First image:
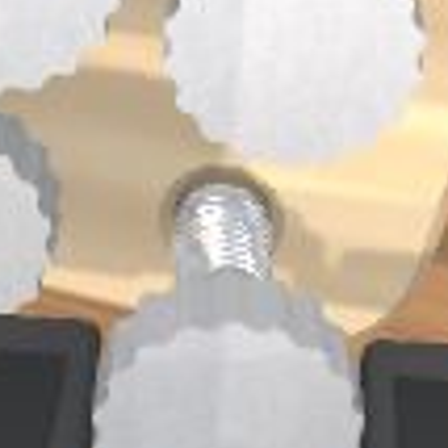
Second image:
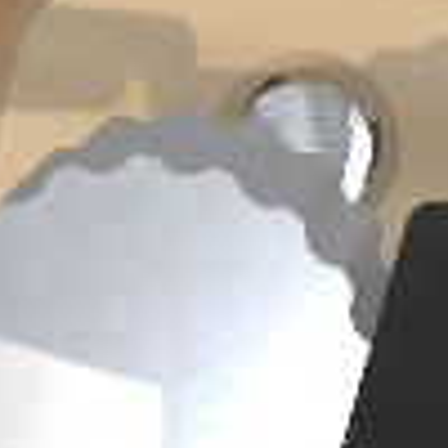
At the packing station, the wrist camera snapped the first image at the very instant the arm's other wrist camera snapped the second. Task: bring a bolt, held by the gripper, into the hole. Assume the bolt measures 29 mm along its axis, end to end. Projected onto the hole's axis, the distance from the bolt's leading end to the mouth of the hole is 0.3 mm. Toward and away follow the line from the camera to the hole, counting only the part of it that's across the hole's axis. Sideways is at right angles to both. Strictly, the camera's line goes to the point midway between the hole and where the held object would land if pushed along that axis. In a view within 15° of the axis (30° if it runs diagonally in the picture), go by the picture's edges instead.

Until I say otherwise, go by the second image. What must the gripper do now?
Tilt the bolt's tail end 3 deg right, pivoting on its leading end. Then slide it straight in.
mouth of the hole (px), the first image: [221, 221]
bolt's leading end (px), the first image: [221, 223]
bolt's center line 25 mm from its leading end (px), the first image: [227, 400]
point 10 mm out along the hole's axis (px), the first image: [216, 284]
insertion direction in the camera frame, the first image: [0.06, -0.39, 0.92]
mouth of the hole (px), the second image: [305, 146]
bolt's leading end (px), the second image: [304, 148]
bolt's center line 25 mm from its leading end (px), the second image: [174, 347]
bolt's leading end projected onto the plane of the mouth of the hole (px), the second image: [305, 146]
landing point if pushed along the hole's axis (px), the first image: [221, 220]
